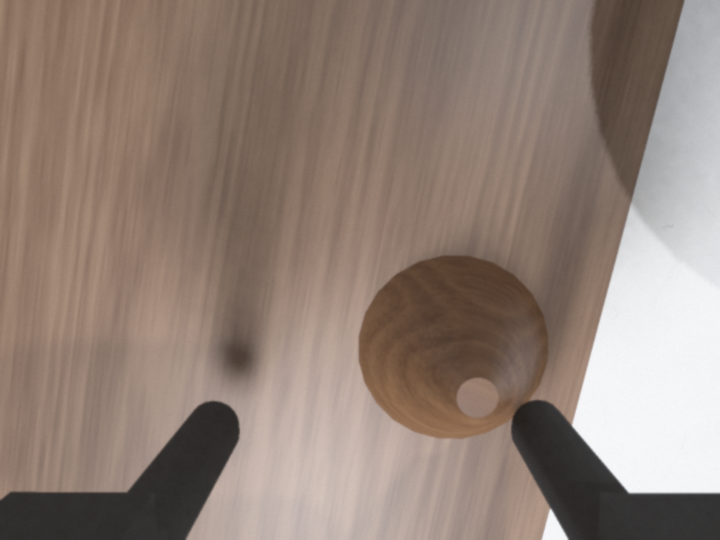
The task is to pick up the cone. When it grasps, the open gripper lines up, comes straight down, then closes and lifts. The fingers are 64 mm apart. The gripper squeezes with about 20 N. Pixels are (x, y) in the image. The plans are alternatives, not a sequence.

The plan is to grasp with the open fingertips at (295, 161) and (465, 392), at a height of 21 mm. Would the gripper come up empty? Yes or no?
Yes

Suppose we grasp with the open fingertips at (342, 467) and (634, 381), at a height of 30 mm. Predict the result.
It slips out as the fingers close.
